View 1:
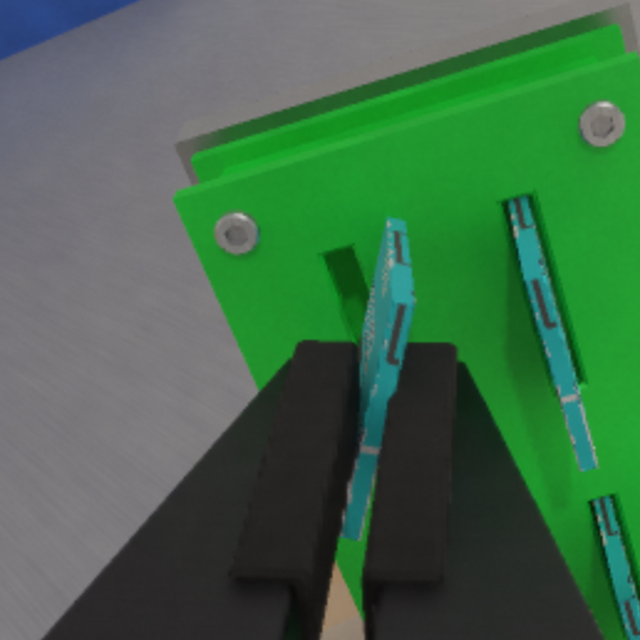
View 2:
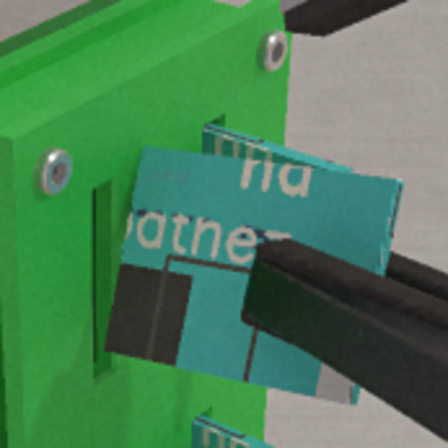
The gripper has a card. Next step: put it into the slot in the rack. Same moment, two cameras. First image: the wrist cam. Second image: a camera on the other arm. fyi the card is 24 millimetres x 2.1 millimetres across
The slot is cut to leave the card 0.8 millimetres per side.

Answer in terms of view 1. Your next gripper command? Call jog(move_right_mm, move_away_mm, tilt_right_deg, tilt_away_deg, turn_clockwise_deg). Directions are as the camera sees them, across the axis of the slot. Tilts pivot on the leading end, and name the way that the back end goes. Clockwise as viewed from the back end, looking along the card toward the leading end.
jog(0.1, 4.8, -1, 9, -30)

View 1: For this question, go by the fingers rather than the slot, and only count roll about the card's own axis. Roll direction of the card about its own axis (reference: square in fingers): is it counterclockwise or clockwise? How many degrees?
13° clockwise

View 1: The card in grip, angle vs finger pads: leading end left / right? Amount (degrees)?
6° left
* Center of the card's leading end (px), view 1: (374, 318)
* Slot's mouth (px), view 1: (373, 347)
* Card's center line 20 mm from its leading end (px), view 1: (374, 379)
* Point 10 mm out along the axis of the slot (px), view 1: (371, 388)
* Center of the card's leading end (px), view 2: (126, 250)
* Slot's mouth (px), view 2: (104, 284)
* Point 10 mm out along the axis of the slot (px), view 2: (172, 311)
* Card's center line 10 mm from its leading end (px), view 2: (199, 263)
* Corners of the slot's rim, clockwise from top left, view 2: (94, 192), (114, 180), (114, 368), (95, 381)
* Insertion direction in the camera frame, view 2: [-0.76, -0.37, 0.53]
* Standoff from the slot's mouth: 2 mm
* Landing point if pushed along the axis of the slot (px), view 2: (113, 245)
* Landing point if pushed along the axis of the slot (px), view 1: (374, 311)
